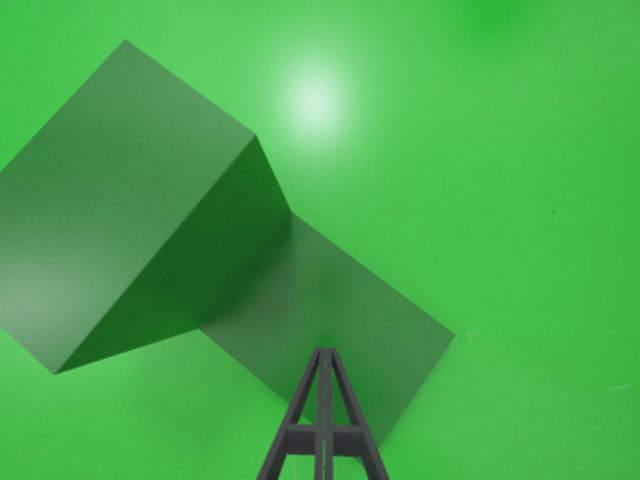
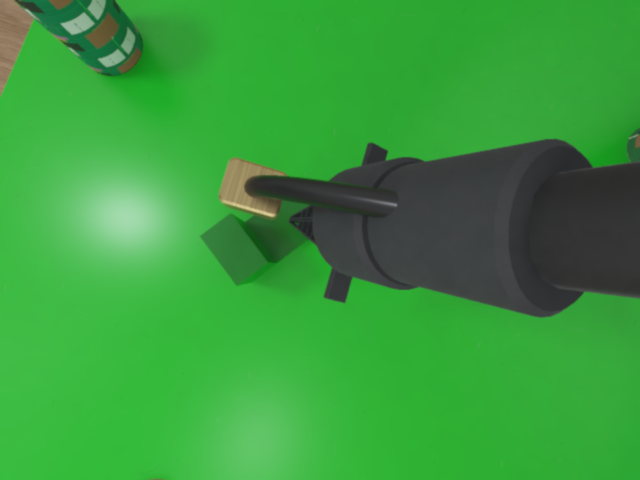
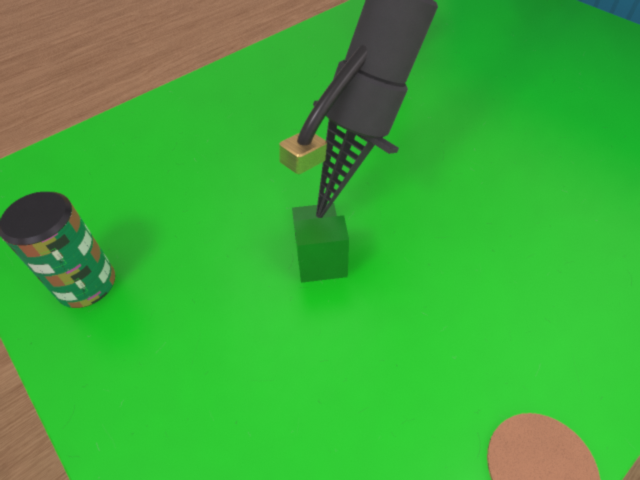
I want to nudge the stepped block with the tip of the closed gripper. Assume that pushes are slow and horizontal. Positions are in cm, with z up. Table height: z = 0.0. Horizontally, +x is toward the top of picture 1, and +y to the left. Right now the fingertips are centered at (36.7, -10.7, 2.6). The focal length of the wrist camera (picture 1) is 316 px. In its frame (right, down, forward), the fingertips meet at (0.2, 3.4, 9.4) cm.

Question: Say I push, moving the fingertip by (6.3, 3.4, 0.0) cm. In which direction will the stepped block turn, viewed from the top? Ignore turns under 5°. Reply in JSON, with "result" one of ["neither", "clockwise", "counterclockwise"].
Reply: {"result": "counterclockwise"}

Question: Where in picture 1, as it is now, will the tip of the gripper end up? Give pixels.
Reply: (222, 154)

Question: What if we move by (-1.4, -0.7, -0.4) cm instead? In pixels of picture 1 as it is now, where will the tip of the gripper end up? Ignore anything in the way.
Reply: (348, 398)

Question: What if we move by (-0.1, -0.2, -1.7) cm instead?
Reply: (330, 348)
